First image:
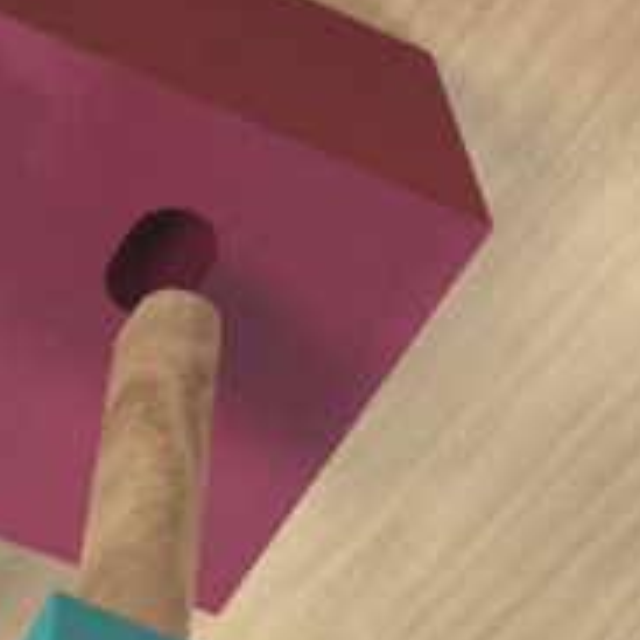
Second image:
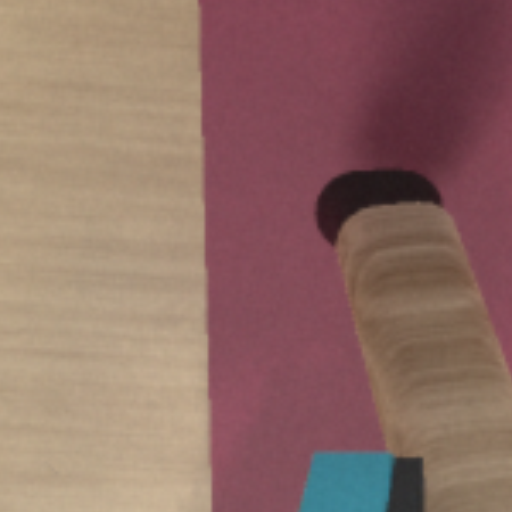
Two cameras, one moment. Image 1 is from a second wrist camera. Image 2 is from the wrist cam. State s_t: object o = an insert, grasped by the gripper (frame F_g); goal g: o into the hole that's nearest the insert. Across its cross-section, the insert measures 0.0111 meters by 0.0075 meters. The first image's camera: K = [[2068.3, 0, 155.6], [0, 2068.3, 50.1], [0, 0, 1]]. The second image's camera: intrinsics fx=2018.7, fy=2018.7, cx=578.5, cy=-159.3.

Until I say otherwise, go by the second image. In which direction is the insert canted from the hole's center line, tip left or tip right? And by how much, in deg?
8.8° left
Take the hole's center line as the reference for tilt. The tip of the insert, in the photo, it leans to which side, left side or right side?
left
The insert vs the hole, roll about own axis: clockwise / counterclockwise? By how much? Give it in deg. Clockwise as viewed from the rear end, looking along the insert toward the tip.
0.6° counterclockwise
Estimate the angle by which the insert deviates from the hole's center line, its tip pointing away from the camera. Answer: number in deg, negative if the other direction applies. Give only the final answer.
-5.0
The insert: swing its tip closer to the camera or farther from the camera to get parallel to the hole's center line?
Farther
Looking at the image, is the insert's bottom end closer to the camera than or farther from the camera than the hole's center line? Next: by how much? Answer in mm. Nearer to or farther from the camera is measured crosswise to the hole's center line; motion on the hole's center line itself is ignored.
1.0 mm closer
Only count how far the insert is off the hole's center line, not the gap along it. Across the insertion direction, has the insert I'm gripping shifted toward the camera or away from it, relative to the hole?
It has shifted toward the camera.
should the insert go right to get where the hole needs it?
no
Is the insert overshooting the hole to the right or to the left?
right
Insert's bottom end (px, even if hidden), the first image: (168, 331)
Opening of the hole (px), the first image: (162, 263)
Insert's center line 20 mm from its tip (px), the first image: (146, 501)
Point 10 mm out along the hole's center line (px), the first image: (168, 330)
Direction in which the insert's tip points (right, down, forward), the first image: [0.09, -0.56, 0.82]
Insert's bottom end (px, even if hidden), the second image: (395, 237)
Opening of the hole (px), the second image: (379, 212)
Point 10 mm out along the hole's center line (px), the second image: (379, 258)
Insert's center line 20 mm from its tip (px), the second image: (433, 359)
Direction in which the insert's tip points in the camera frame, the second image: [-0.24, -0.32, 0.92]
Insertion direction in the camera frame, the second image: [-0.09, -0.24, 0.97]
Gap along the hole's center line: 7.7 mm
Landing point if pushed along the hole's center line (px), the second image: (395, 202)
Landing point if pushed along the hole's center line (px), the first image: (163, 279)
